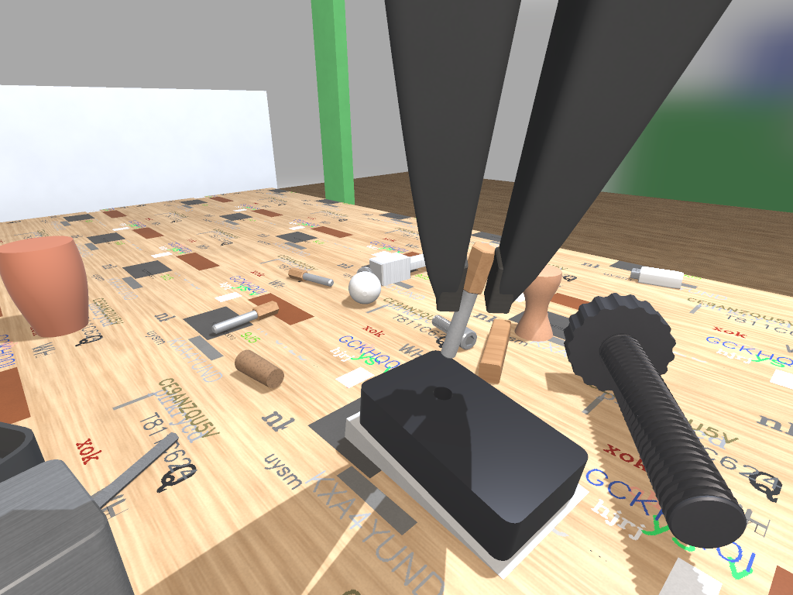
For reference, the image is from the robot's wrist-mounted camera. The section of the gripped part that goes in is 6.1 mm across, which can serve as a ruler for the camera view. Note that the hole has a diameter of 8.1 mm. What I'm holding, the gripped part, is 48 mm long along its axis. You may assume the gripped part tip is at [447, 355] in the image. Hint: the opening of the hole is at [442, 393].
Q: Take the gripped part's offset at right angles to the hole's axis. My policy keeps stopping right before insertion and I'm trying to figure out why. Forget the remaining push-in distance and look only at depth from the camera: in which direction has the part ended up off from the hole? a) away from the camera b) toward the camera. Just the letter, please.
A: a

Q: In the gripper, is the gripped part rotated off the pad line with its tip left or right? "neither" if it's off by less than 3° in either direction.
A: left
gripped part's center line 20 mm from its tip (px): [462, 313]
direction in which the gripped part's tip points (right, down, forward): [-0.22, 0.86, 0.47]
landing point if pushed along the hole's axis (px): [442, 385]
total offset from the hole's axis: 4.6 mm
